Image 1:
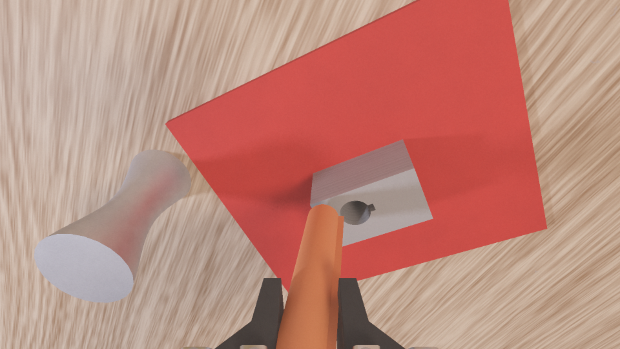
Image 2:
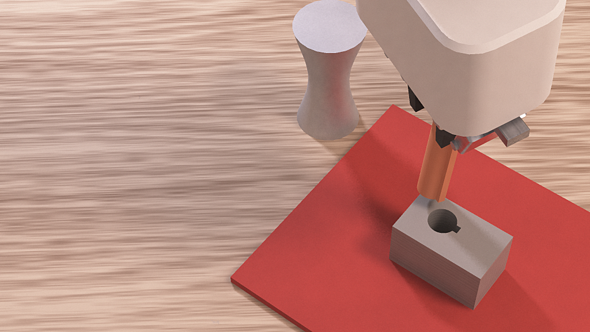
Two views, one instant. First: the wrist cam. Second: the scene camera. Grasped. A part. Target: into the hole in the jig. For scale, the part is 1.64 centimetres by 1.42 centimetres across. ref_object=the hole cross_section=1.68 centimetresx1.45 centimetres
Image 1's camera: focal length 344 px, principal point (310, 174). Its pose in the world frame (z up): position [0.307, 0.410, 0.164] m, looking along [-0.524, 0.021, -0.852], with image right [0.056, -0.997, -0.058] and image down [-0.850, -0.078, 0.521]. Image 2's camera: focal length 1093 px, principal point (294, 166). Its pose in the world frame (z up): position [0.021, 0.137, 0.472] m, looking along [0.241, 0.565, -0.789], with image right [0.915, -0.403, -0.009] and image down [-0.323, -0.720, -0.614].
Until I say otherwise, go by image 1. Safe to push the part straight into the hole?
Not yet. Tilt the part's back end 3° right and 8° to the far side, pivoting on its tip. Twist it 26° counterclockwise, as seen from its back end. Shift the part 14.8 mm right and 2.8 mm to the far side. Then slide it straight in.
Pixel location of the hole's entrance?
(355, 213)
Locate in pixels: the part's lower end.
(323, 217)
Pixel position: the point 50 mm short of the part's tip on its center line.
(310, 294)
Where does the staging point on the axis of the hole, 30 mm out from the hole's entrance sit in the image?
(359, 259)
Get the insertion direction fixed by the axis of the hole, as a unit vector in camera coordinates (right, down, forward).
[0.06, -0.52, 0.85]
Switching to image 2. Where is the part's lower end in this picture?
(430, 190)
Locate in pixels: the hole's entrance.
(442, 220)
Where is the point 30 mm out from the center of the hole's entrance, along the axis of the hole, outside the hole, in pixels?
(448, 184)
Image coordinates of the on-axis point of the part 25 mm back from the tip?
(440, 153)
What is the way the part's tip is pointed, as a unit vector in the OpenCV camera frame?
[-0.09, 0.70, 0.71]
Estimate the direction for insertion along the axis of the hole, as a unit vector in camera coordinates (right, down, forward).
[0.01, 0.61, 0.79]
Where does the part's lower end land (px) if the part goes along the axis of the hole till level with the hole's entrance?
(429, 197)
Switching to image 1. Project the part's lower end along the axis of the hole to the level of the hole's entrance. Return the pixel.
(323, 208)
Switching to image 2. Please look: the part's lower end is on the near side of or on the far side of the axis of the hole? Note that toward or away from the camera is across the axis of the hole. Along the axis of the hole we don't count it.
far side
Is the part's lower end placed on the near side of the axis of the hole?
no
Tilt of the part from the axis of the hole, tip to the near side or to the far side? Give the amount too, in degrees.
near side, 8°
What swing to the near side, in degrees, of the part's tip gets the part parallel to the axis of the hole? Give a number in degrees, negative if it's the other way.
-8
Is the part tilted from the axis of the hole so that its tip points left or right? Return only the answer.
left
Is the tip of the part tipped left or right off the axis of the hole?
left
